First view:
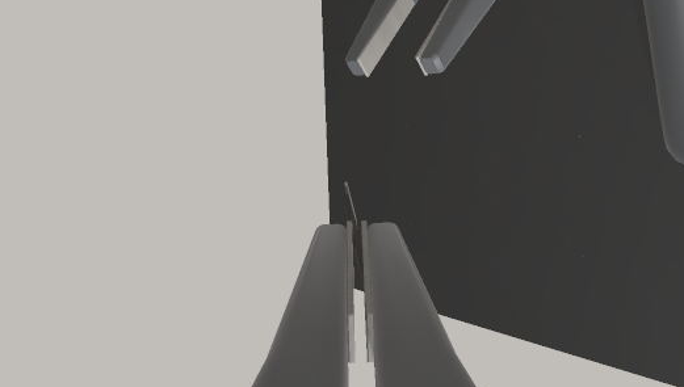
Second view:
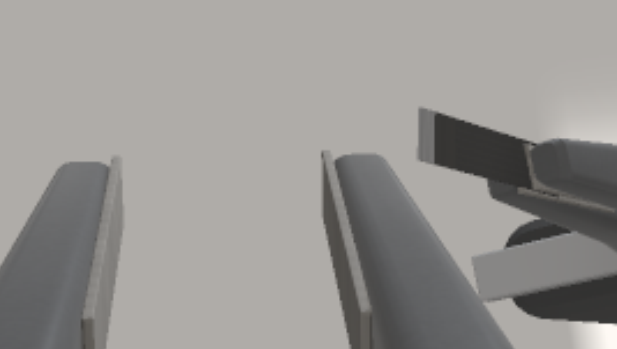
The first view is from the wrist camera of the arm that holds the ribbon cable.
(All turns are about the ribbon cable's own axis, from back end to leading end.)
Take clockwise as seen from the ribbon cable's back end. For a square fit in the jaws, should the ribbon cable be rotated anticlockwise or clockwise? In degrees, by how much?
clockwise, 12 degrees
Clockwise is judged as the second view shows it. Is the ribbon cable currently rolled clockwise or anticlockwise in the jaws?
clockwise
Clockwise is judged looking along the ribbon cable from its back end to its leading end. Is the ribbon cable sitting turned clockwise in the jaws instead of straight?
no
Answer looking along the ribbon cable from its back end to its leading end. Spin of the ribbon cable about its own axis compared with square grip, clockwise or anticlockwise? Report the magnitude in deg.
anticlockwise, 12 degrees
